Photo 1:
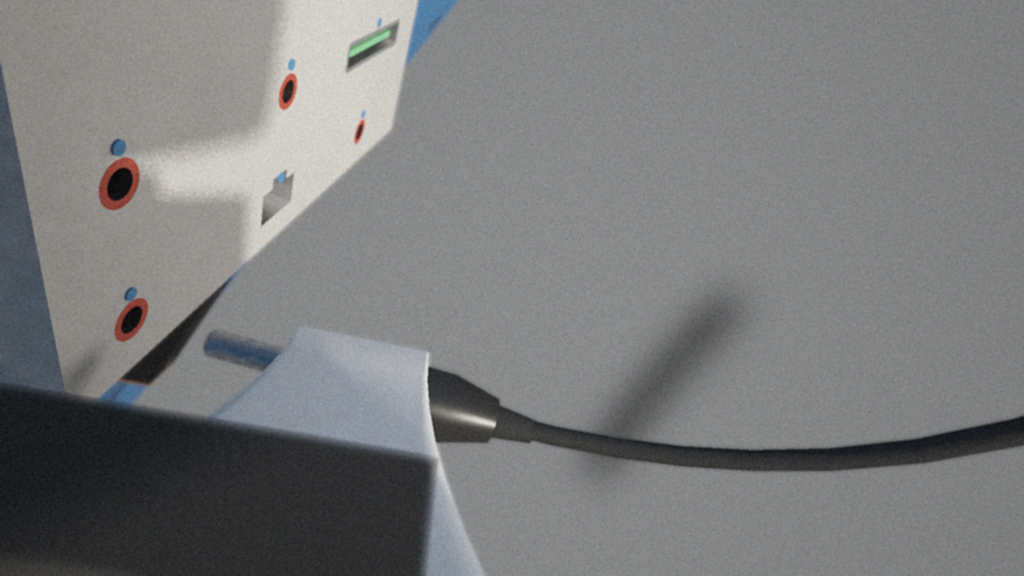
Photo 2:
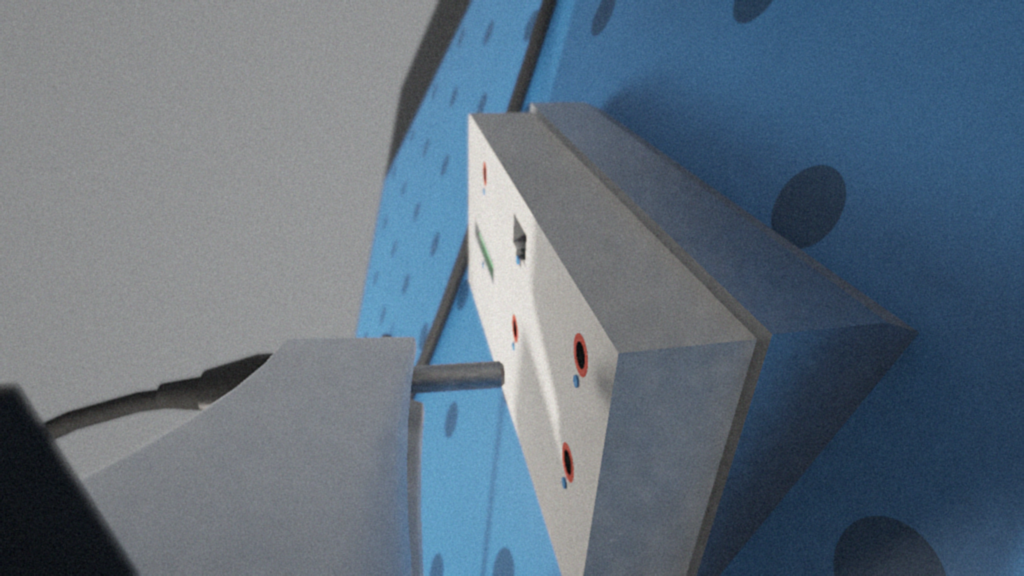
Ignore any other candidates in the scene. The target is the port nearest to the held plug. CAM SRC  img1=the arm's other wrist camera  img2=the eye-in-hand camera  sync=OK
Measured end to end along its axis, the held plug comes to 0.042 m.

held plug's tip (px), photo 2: [504, 374]
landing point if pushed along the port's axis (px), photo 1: [129, 311]
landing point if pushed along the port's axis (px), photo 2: [580, 366]
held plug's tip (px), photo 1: [208, 341]
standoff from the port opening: 11.7 mm
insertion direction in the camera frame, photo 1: [-0.93, -0.36, -0.02]
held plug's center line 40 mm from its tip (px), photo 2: [220, 392]
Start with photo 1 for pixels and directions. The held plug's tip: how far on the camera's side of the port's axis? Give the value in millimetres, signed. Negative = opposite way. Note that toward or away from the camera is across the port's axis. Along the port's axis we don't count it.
1.6
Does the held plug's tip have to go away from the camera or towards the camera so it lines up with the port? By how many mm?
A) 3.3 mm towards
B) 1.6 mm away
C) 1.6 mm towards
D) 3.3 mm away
B
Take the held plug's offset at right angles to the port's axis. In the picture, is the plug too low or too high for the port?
It's too high in the picture.
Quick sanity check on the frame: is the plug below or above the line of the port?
Above
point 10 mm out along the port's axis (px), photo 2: [515, 361]
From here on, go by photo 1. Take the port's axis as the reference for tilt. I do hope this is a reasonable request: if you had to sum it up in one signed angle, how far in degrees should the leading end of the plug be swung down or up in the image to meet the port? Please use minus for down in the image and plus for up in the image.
+5°
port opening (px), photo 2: [580, 355]
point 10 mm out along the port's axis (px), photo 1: [198, 345]
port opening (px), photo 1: [131, 319]
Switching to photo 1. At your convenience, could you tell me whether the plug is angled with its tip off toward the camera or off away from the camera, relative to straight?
Toward
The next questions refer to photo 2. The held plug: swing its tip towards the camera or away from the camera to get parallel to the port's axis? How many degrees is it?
away, 5°
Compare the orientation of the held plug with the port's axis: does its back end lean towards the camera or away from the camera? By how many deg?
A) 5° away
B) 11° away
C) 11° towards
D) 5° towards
A
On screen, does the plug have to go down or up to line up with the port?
Up
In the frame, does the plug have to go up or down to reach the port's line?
It has to go up in the frame.
